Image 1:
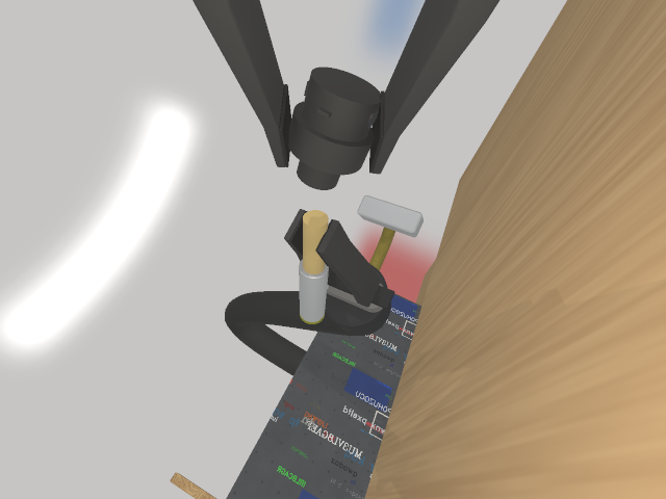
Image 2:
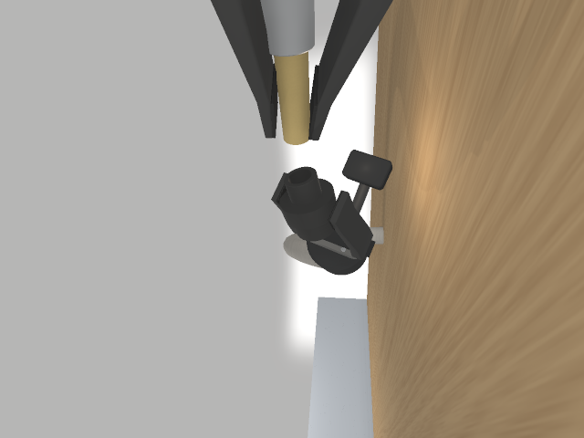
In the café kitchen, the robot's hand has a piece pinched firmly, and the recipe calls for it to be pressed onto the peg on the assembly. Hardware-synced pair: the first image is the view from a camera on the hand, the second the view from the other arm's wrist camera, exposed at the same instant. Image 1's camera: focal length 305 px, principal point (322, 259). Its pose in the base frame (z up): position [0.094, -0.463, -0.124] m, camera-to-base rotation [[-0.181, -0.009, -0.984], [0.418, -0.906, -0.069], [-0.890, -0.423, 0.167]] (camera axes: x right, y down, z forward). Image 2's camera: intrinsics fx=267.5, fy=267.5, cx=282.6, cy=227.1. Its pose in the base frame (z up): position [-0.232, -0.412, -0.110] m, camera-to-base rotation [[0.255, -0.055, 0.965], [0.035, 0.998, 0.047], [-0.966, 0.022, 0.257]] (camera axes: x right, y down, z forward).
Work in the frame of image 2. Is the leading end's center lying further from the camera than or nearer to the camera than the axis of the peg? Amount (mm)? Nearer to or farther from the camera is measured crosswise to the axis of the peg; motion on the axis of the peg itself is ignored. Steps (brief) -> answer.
Image 2: leading end at (299, 176), peg at (297, 137)
Image 1: leading end at (317, 176), peg at (315, 218)
Let g be the gap along the axis, d the offset away from image 2's camera, and s the offset to the right in image 2
s ≈ 0.0 mm
In image 2 it looks 24.1 mm out along the axis: 0.84 g - 0.54 d = 24.1
In image 1 it looks 0.0 mm across the axis (right is positive): -0.56 d + 0.83 s = 0.0
Solving: g = 28.7 mm, d = 0.0 mm
So: 0.0 mm

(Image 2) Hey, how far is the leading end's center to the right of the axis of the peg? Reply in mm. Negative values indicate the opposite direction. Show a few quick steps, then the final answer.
Leading end at (299, 176), peg at (297, 137)
Gap along the axis ≈ 28.5 mm
Pushed straight on, it lands at (297, 137)
Its miss has a component of 0.0 px to the right
Scale that way ≈ 1.79 px/mm
Offset = 0.0 / 1.79 = 0.0 mm
So: 0.0

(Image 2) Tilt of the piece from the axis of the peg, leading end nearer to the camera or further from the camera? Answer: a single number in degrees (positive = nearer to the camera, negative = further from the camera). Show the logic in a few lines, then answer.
Leading end at (299, 176)
30 mm back along its center line: (310, 210)
If it were straight, that would be at (302, 208)
The difference has a component of 4.0 px nearer to the camera
At about 1.02 px/mm, that's 4.0 / 1.02 = 3.9 mm
Its tail end leans asin(3.9 / 30) = 7° that way, so its leading end points further from the camera
So: -7

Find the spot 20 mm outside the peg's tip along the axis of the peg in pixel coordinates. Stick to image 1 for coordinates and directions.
(316, 190)

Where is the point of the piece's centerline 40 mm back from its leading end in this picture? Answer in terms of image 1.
(342, 99)

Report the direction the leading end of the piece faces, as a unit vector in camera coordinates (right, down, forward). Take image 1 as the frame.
[-0.28, 0.62, 0.73]

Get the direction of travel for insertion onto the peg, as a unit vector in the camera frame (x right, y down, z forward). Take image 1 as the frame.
[-0.05, 0.66, 0.75]

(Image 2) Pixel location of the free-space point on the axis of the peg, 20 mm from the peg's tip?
(299, 165)

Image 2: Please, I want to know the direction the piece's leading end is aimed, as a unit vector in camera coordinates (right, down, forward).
[-0.30, -0.69, -0.65]

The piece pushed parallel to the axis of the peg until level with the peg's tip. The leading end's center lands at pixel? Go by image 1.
(315, 218)
